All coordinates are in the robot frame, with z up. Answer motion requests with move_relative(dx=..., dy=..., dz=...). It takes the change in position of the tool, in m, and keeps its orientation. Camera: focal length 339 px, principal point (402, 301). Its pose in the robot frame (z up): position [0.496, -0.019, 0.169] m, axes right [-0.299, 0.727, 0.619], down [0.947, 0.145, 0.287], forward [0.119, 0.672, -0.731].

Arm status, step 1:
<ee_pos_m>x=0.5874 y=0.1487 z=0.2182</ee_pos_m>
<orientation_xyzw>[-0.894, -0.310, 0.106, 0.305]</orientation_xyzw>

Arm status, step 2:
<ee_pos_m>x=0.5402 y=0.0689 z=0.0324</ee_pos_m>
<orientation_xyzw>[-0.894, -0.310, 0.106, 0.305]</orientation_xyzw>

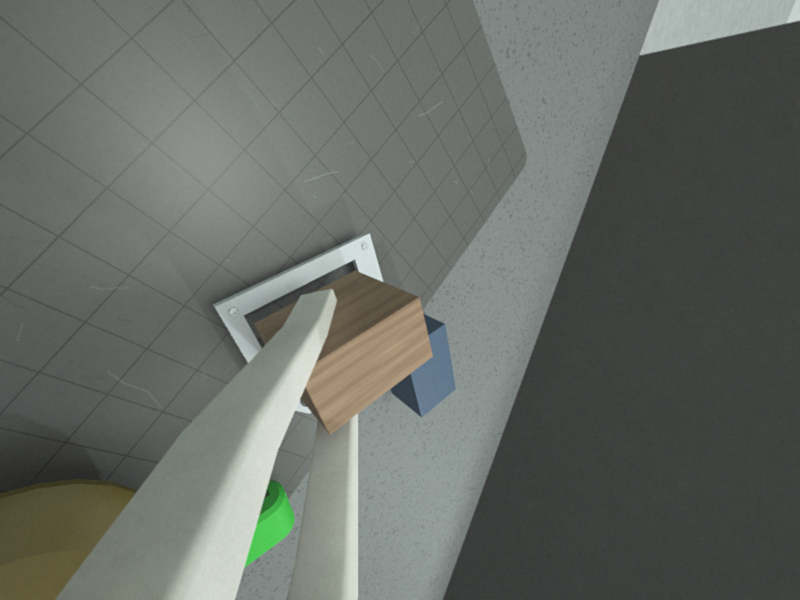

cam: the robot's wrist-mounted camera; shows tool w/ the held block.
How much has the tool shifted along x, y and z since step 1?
x=-0.0472 y=-0.0798 z=-0.1858
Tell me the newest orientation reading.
[-0.894, -0.310, 0.106, 0.305]
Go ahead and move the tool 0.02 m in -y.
move_relative(dx=0.0000, dy=-0.0200, dz=0.0000)
